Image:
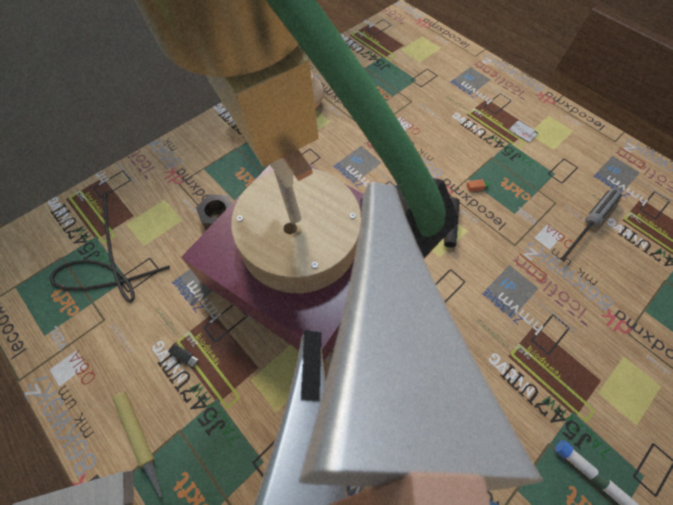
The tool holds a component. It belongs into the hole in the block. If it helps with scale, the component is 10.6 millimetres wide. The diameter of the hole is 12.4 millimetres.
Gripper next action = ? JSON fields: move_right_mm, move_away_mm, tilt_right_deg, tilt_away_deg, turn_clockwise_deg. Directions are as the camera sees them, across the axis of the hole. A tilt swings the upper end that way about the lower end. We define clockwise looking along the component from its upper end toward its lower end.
{"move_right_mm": -5.8, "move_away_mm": -1.6, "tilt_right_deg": 7, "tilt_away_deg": -19, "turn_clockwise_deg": 0}
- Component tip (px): (295, 219)
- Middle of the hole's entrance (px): (290, 228)
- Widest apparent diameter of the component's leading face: 12 px
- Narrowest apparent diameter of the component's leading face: 8 px
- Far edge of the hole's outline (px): (289, 222)
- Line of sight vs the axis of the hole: 31°
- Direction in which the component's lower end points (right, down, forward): [0.15, 0.70, 0.70]
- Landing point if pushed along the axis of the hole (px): (296, 225)
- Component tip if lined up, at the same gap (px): (289, 221)
